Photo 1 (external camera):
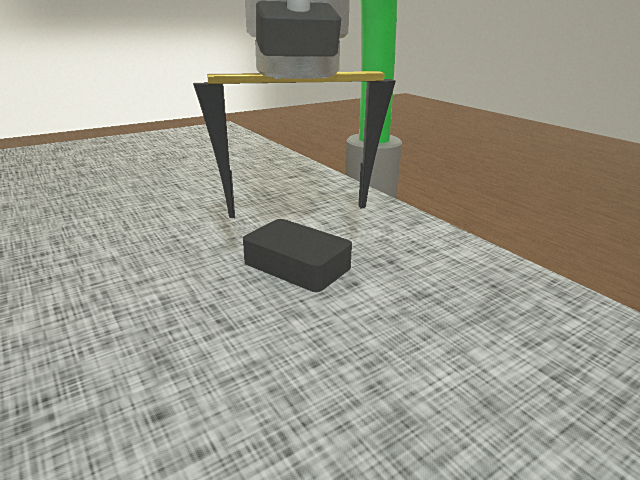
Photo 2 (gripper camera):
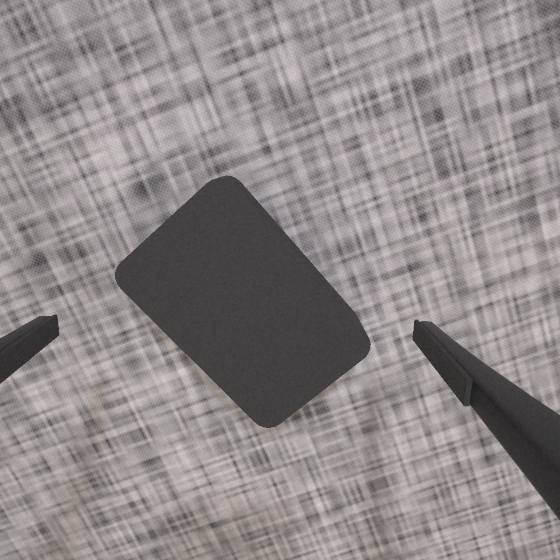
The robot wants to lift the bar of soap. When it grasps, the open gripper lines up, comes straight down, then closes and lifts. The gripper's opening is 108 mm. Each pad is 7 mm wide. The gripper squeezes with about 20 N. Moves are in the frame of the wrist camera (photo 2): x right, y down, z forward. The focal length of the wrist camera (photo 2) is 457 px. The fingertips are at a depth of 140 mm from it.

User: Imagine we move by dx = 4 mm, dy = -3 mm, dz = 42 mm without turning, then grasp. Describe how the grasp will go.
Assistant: It's held firmly, and lifts cleanly.
